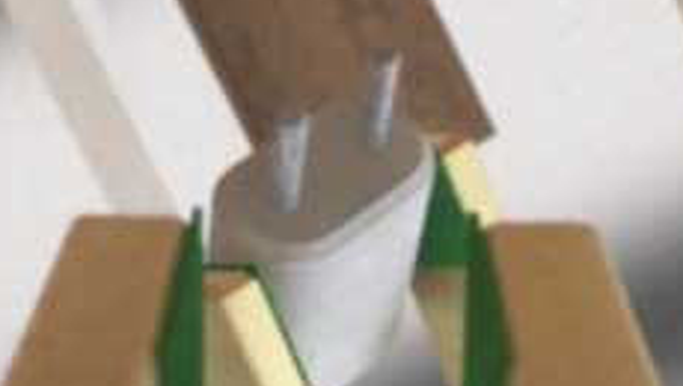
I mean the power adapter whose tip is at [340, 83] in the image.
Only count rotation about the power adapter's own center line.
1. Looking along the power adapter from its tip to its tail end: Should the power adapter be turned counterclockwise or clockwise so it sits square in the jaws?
clockwise
